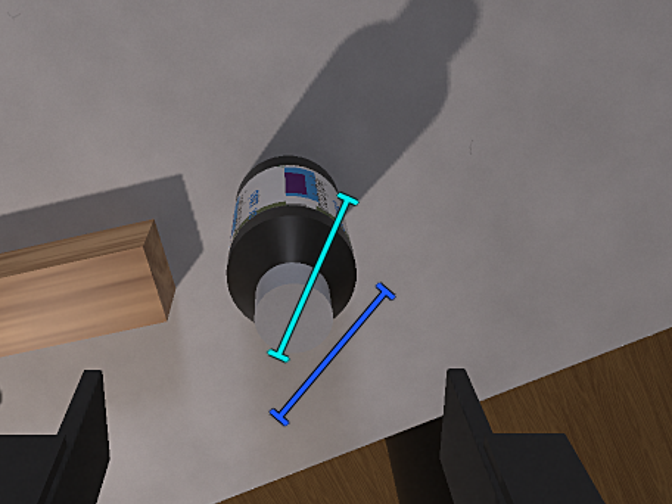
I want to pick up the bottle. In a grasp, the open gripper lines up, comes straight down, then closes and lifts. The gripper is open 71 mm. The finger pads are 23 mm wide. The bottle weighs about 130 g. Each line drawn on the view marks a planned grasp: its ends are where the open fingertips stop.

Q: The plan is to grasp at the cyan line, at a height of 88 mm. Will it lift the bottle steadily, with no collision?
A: Yes
